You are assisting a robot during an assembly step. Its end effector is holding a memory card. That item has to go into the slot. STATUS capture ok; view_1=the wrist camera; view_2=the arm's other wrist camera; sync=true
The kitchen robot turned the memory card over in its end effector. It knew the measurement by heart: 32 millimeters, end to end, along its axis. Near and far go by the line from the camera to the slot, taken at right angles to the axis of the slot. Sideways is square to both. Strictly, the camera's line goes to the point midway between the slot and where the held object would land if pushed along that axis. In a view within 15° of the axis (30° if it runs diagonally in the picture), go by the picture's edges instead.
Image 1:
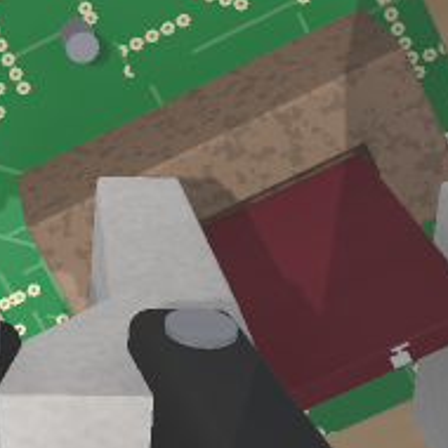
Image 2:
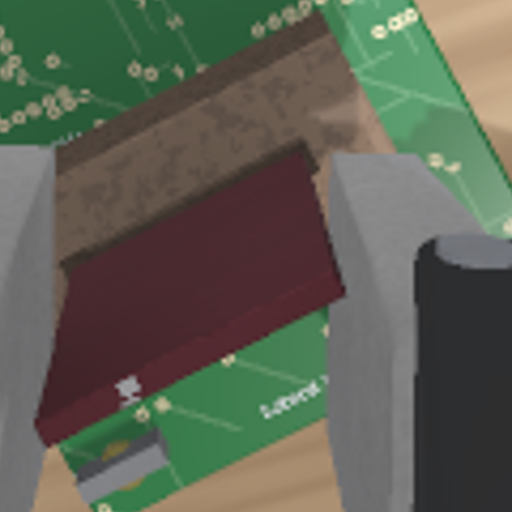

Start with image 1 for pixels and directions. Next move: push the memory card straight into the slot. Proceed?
Yes. It's lined up and straight, so slide it straight in.
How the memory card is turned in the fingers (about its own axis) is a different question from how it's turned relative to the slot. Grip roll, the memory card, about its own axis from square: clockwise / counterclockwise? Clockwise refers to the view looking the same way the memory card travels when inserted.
Counterclockwise
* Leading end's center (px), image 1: (249, 214)
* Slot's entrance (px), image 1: (250, 216)
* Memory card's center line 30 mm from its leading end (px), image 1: (336, 368)
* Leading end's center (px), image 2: (190, 219)
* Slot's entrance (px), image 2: (188, 216)
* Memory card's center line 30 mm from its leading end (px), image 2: (188, 349)
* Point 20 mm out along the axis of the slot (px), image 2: (187, 294)
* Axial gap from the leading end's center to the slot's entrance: 0.2 mm
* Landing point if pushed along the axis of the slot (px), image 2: (190, 218)
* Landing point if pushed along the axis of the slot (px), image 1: (248, 214)
